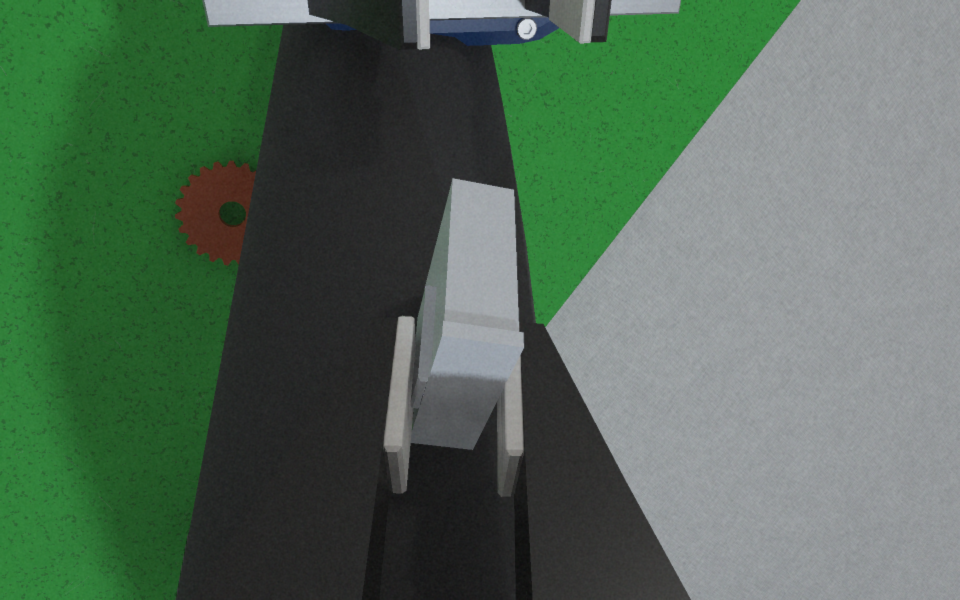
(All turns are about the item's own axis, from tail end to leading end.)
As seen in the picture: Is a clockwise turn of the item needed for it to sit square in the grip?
No
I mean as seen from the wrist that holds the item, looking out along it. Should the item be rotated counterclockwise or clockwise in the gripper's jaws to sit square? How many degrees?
10° counterclockwise
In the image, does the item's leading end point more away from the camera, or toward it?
Away
